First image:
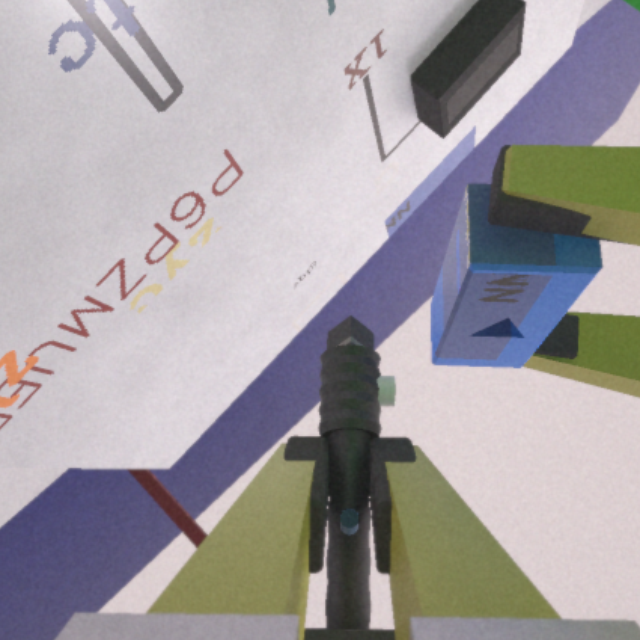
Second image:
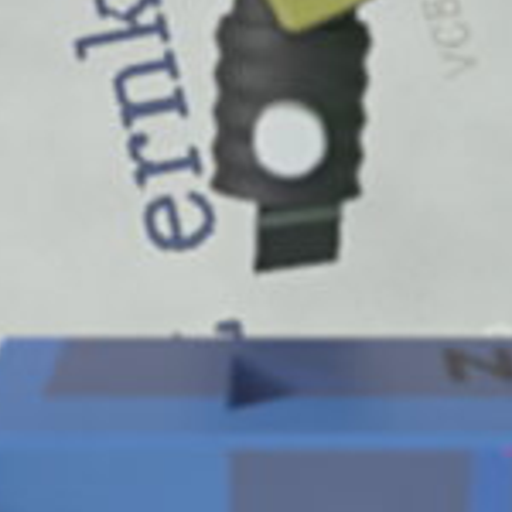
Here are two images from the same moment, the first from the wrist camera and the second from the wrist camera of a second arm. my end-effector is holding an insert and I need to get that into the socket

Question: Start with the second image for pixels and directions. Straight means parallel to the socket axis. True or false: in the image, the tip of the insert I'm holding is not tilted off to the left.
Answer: False

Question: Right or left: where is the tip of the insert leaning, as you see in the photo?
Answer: left

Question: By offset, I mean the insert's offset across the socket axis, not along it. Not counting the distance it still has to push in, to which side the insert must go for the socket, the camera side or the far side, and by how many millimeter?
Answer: To the camera side, 29.9 mm.

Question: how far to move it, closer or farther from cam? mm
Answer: closer, 29.9 mm

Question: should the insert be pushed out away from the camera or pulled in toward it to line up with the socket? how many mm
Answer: pulled in toward the camera, 29.9 mm

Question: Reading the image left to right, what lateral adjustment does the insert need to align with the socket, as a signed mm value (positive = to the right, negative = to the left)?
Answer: -0.8 mm

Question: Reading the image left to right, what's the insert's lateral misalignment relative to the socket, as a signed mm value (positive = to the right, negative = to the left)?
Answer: +0.8 mm
